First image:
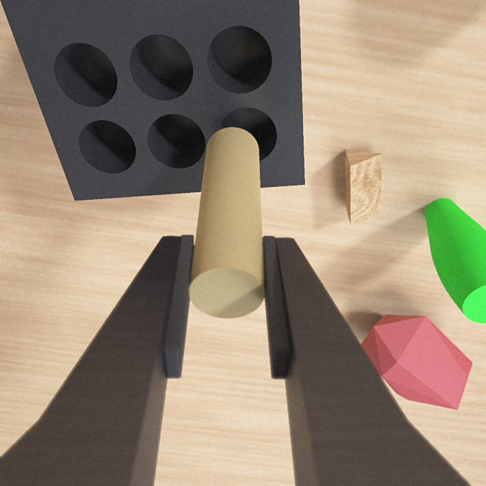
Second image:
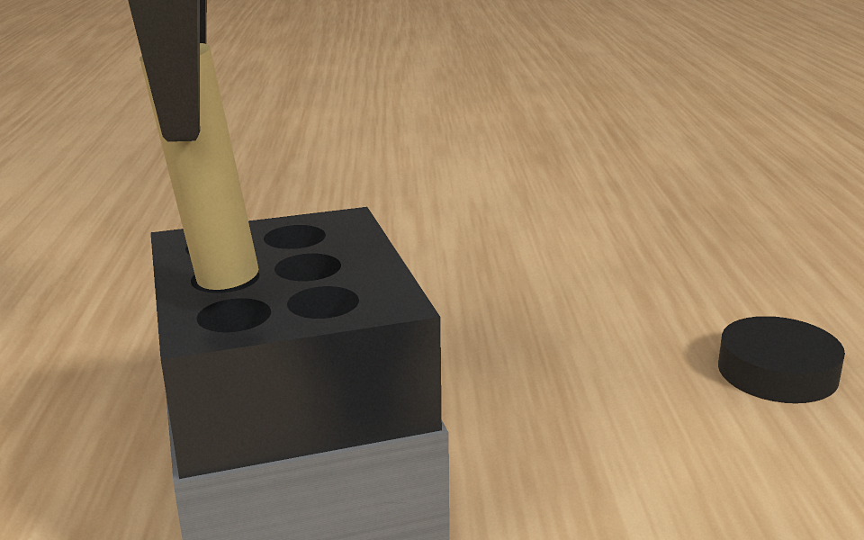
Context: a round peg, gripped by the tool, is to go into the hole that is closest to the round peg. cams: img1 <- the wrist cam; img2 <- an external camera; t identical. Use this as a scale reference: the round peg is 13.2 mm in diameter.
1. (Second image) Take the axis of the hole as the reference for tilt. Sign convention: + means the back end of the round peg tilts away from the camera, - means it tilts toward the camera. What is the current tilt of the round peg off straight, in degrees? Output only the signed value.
-2
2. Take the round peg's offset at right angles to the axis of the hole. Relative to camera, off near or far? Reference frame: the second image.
Far
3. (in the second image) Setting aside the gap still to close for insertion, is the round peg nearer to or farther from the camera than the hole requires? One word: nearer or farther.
farther
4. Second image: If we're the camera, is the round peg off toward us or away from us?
away from us
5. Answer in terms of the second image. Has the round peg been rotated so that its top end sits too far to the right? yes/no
no
